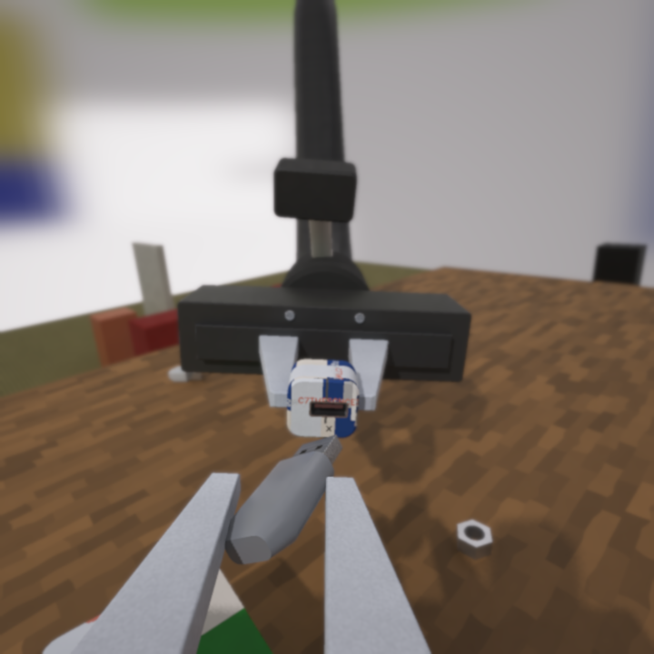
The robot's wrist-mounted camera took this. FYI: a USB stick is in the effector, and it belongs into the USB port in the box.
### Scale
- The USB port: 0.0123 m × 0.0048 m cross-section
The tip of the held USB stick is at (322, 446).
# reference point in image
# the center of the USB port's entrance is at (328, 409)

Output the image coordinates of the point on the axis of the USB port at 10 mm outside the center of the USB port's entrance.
(328, 424)

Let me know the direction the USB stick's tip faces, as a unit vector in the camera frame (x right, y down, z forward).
[0.36, -0.26, 0.90]

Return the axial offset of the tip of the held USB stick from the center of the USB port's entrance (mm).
25.6 mm

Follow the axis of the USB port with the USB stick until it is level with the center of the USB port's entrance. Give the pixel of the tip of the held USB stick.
(323, 404)

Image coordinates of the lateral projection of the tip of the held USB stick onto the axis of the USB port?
(329, 452)

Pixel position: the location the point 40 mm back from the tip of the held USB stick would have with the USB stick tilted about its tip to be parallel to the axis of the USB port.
(320, 560)

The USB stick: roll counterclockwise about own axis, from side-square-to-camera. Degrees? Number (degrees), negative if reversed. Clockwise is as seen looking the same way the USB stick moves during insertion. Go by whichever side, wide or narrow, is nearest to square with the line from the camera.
-31

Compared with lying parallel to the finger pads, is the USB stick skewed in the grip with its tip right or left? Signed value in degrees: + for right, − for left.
+21

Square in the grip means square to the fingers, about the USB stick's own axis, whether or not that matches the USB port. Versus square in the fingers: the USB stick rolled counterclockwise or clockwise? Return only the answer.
counterclockwise

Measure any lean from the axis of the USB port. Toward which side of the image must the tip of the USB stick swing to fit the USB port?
Left

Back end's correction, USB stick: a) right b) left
a

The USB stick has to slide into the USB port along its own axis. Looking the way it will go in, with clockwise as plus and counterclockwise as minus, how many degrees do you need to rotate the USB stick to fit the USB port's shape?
+30°

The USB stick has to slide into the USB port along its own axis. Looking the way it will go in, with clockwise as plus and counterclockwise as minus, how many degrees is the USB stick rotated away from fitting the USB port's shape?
-30°

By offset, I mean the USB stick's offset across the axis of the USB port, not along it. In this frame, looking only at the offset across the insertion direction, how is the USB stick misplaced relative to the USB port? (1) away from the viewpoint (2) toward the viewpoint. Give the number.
2

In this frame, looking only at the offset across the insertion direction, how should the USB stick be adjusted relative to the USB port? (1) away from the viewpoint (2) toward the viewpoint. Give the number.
1

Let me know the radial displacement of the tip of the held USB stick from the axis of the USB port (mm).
2.8 mm
